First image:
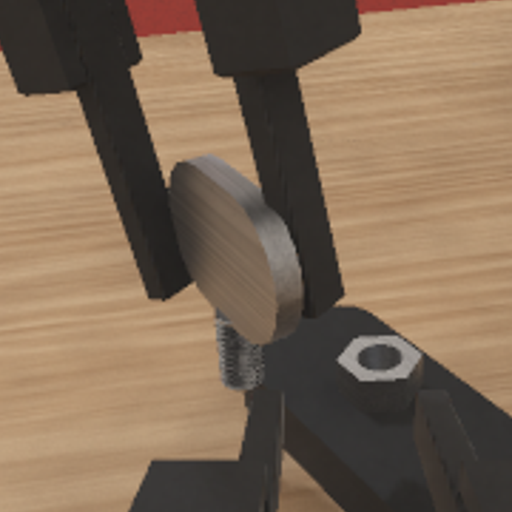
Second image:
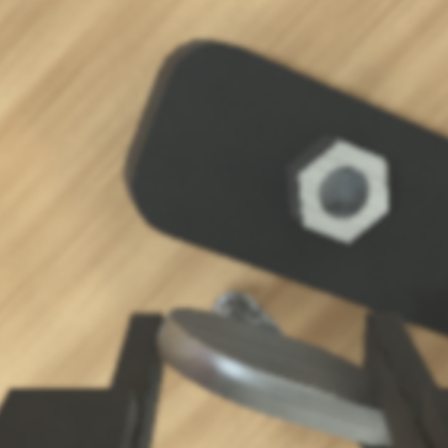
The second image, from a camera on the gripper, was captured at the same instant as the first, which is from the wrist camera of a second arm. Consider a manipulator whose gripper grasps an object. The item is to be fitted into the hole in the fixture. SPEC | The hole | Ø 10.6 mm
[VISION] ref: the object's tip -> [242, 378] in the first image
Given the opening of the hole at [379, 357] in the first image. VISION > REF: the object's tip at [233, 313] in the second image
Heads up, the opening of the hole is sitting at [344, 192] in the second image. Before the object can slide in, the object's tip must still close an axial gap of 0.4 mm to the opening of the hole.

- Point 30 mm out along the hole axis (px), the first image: [379, 239]
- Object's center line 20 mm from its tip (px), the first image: [236, 303]
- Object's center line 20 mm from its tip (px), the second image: [262, 347]
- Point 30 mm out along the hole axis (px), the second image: [402, 227]
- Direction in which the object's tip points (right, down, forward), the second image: [-0.26, -0.34, 0.90]
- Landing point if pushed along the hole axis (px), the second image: [232, 313]
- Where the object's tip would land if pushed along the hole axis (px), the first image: [242, 380]

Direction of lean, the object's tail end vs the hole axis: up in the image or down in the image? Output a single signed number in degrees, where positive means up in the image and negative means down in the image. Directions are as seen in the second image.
0.0

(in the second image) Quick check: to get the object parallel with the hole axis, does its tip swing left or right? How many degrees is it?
3.0° right

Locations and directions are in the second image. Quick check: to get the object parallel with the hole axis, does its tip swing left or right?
Right

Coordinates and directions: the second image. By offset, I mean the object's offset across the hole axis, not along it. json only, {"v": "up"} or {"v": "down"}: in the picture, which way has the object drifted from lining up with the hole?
{"v": "down"}

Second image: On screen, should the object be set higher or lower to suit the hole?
higher

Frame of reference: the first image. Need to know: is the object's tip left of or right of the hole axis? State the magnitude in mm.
31.5 mm left
